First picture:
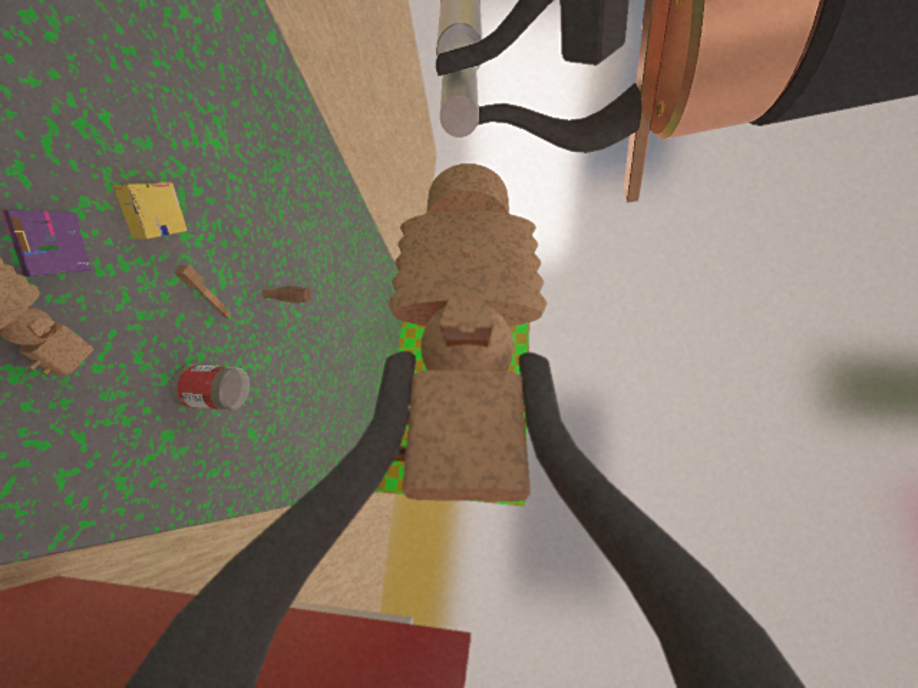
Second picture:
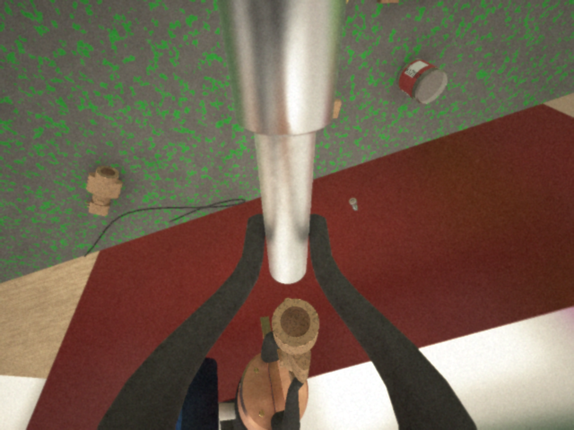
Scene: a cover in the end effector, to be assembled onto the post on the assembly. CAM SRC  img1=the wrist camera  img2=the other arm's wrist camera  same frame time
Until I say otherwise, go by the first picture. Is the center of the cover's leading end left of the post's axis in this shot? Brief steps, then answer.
Leading end at [468, 200], post at [459, 117]
Gap along the axis ≈ 48.4 mm
Pushed straight on, it lands at [467, 125]
Its miss has a component of 7.6 px right
Scale that way ≈ 2.52 px/mm
Offset = 7.6 / 2.52 = 3.0 mm
=> no

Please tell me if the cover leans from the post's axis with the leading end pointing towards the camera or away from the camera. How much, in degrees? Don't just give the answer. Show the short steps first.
If it were straight, the cover would be seen about 36° from end-on
It's seen about 36° from end-on
Its tail end leans 36 - 36 = 0°
=> 0°

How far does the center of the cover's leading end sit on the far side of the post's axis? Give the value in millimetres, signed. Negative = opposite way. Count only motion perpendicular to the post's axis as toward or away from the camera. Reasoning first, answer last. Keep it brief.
The first picture: leading end at [468, 200], post at [459, 117]
The second picture: leading end at [295, 320], post at [287, 267]
Let g be the gap along the axis, d the offset away from the first picture's camera, and s the offset to the right in the first picture
s ≈ 3.0 mm
In the first picture it looks 23.3 mm out along the axis: 0.43 g + 0.9 d - 0.02 s = 23.3
In the second picture it looks 29.5 mm out along the axis: 0.57 g - 0.18 d + 0.8 s = 29.5
Solving: g = 48.4 mm, d = 2.8 mm
=> 2.8

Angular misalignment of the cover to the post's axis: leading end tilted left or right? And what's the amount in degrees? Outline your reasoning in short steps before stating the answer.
Leading end at [468, 200]
50 mm back along its center line: [467, 324]
If it were straight, that would be at [470, 323]
The difference has a component of 2.7 px left
At about 3.91 px/mm, that's 2.7 / 3.91 = 0.7 mm
Its tail end leans asin(0.7 / 50) = 1° that way, so its leading end points right
=> right, 1°
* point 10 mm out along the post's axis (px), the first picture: [459, 130]
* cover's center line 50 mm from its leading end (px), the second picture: [295, 349]
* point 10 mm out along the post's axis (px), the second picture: [288, 280]
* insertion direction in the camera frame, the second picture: [-0.01, -0.74, -0.68]
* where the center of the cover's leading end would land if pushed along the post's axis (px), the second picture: [296, 271]

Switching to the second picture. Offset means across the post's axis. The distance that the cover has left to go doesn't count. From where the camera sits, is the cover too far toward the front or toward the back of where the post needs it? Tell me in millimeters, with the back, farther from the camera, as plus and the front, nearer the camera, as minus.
-2.1 mm
